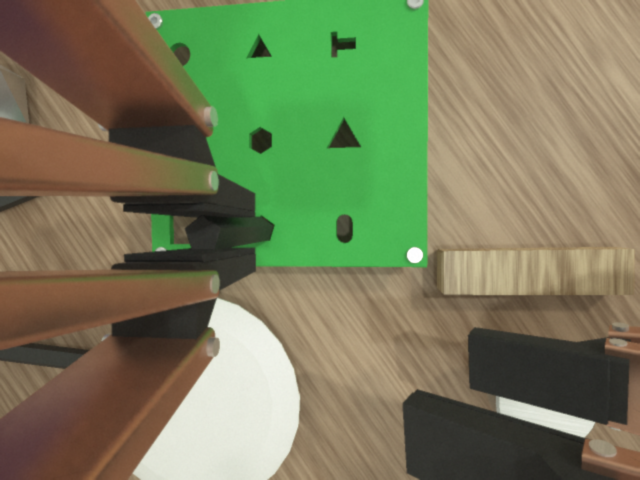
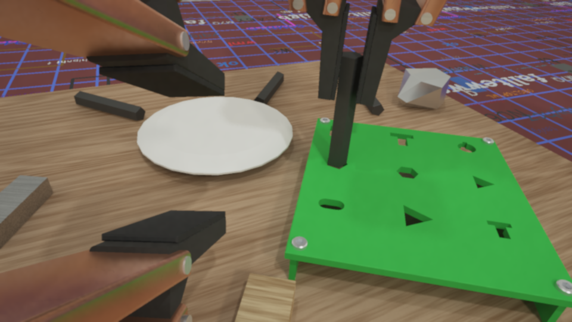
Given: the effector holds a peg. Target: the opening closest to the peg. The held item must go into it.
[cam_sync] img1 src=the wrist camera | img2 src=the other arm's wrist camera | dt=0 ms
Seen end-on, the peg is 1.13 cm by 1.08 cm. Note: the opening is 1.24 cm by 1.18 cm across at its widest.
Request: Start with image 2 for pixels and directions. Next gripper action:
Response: It's lined up and straight, so push it straight in.
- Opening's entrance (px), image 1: x=261, y=229
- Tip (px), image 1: x=261, y=229
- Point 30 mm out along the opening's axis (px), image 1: x=240, y=230
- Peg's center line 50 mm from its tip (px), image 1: x=219, y=233
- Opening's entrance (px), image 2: x=336, y=162
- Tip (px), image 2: x=336, y=162
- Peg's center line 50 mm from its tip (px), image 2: x=348, y=80
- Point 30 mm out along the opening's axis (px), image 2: x=343, y=116
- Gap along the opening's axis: 0 mm
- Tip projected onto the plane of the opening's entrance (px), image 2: x=336, y=162
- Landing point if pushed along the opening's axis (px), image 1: x=261, y=229
